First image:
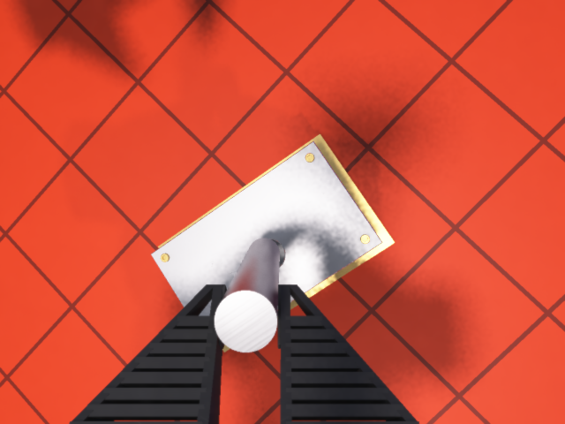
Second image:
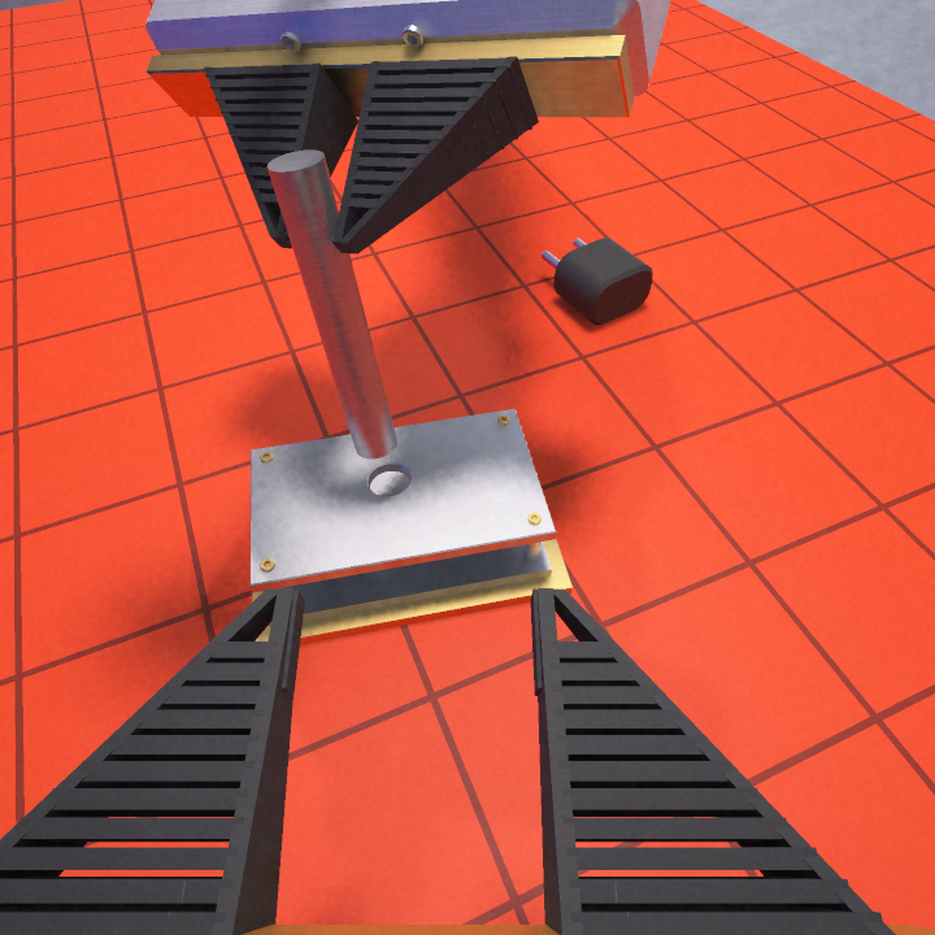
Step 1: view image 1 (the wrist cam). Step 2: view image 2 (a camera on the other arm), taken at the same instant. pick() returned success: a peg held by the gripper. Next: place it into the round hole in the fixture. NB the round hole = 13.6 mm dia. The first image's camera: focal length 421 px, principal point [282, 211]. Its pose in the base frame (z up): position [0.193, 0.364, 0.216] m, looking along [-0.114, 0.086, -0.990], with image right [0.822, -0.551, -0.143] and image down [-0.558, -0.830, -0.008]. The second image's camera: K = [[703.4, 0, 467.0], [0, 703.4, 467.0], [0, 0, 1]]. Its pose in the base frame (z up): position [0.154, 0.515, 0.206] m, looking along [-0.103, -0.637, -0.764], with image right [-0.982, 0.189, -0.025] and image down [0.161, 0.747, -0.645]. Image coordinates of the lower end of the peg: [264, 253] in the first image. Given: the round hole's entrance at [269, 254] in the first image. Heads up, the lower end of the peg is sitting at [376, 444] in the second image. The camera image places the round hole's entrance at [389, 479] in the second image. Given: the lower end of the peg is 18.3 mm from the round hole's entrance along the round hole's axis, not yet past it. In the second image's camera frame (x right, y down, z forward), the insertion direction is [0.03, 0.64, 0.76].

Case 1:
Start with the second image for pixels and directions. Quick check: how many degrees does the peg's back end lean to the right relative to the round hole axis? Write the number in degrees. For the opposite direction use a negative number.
-4

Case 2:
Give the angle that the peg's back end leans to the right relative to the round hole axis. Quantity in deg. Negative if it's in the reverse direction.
-4

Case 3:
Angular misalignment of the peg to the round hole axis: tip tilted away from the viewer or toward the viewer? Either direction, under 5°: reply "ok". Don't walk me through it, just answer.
toward

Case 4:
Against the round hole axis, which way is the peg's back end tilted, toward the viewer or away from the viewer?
away
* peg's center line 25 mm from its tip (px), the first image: [260, 265]
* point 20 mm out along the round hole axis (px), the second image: [381, 437]
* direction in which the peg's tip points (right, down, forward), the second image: [0.13, 0.73, 0.67]
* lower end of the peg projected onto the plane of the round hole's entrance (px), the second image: [383, 482]
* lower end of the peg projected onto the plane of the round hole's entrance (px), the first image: [271, 250]

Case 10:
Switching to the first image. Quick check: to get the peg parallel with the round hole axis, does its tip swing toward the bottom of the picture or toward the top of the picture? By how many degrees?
4° down

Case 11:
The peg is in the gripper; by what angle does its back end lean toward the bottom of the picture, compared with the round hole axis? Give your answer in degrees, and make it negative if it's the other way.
4

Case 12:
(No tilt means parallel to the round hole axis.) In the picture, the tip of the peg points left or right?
left

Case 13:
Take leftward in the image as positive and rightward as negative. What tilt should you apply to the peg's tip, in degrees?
-8°
